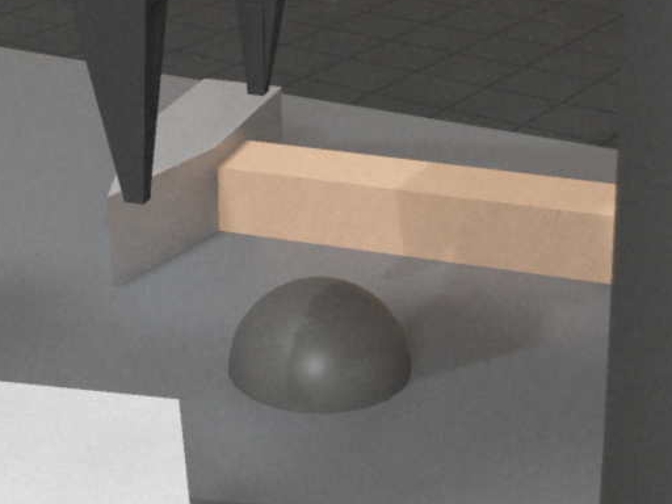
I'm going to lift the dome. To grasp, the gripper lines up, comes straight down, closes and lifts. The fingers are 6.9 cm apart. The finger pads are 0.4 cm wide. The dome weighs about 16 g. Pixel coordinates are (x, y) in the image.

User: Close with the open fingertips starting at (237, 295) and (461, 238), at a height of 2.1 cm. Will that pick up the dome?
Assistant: No.
